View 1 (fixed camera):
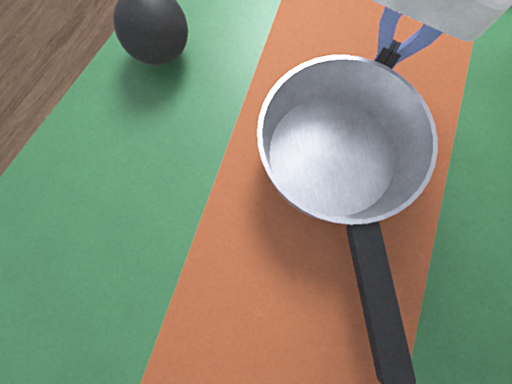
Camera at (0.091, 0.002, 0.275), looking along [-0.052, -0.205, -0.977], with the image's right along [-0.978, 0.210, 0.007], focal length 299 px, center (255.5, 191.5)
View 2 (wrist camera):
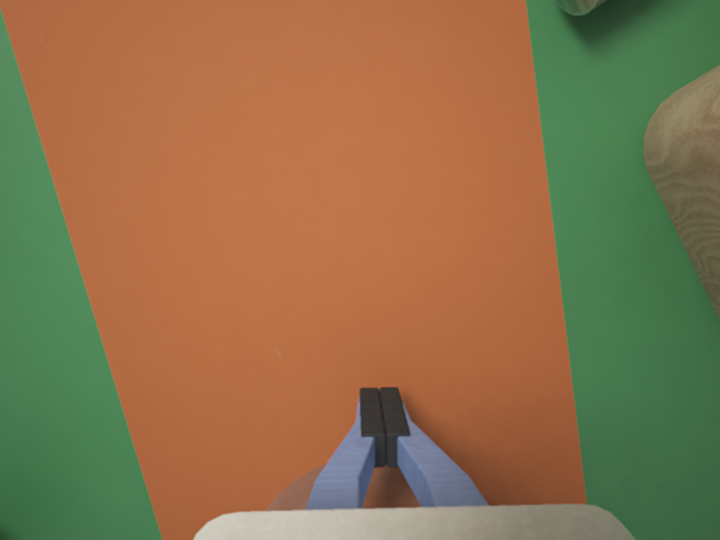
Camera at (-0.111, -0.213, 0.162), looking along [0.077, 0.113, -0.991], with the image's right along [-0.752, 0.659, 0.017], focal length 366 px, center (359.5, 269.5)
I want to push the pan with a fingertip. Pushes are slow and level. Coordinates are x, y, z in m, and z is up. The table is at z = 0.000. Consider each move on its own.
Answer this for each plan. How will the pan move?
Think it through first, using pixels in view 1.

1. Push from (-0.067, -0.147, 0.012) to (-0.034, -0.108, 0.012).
Center of mass: (337, 157)
Path: (378, 70) to (356, 113)
Looking along the push, its line passes 0.002 m right of the center of mass.
That leaves almost no lever to turn it.
Answer: It slides along with almost no turn.

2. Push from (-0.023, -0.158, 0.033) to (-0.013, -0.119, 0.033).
Center of mass: (337, 157)
Path: (337, 55) to (339, 95)
Looking along the push, its line passes 0.001 m right of the center of mass.
That leaves almost no lever to turn it.
Answer: It slides along with almost no turn.

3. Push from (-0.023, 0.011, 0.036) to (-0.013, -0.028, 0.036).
Center of mass: (337, 157)
Path: (395, 236) to (369, 192)
Looking along the push, its line passes 0.001 m right of the center of mass.
That leaves almost no lever to turn it.
Answer: It slides along with almost no turn.

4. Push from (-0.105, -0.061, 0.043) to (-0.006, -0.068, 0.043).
Center of mass: (337, 157)
Path: (466, 130) to (350, 146)
Looking along the push, its line passes 0.001 m right of the center of mass.
That leaves almost no lever to turn it.
Answer: It slides along with almost no turn.
